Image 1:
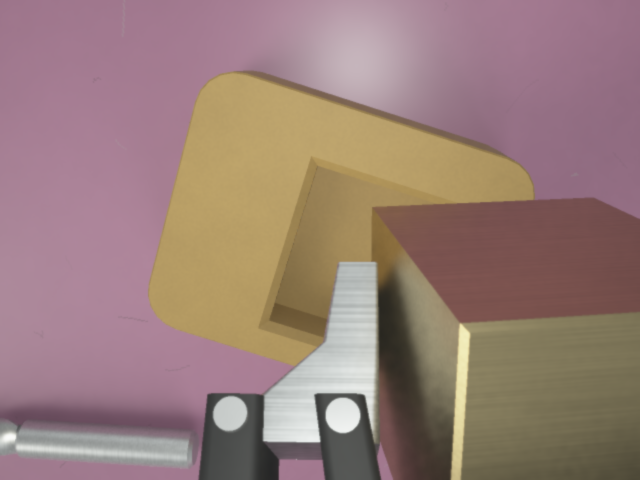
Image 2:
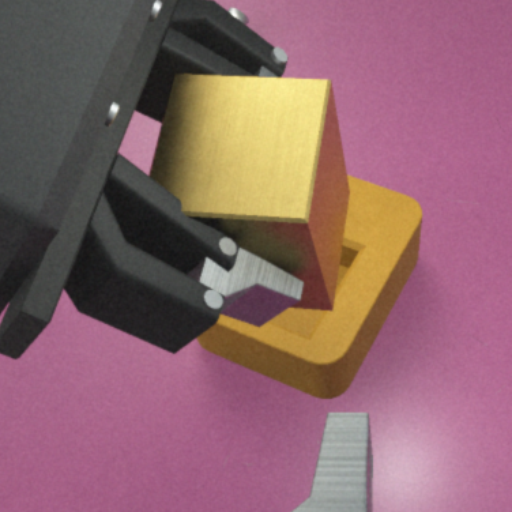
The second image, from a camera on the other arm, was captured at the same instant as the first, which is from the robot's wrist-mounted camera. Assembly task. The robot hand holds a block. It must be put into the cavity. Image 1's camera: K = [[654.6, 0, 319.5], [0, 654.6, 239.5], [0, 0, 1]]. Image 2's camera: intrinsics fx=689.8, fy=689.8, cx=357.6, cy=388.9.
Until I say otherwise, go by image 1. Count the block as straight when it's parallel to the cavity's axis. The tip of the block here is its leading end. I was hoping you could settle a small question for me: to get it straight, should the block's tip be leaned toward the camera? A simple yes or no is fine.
No
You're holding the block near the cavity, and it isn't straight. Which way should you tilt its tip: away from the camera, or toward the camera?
away
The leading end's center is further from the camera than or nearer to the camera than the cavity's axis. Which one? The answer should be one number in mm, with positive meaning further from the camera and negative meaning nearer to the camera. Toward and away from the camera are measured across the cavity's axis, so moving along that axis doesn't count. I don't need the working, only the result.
0
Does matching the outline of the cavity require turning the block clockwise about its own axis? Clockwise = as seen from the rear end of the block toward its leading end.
yes
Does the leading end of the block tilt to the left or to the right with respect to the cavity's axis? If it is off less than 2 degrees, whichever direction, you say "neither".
left
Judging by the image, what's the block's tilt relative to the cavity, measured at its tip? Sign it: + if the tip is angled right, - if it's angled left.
-8.6°
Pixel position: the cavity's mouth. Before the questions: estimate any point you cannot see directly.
(372, 273)
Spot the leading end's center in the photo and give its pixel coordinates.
(476, 305)
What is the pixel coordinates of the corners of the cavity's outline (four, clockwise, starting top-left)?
(317, 166), (484, 220), (424, 372), (267, 323)
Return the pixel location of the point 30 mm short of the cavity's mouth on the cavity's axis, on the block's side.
(376, 321)
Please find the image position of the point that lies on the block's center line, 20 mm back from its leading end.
(521, 357)
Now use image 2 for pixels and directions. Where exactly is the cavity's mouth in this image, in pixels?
(283, 269)
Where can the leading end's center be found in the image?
(277, 247)
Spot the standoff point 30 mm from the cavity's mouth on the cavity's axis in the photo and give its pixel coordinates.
(273, 211)
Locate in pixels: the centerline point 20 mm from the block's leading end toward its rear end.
(262, 210)
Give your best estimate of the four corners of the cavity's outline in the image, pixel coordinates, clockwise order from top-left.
(262, 211), (359, 247), (307, 333), (205, 292)
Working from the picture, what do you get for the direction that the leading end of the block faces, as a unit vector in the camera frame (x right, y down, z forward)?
[0.08, 0.31, 0.95]
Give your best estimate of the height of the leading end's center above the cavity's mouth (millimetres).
35
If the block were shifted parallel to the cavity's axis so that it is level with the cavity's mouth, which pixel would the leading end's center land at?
(289, 312)
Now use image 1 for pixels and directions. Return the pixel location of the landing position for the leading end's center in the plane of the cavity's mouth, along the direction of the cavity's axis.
(449, 252)
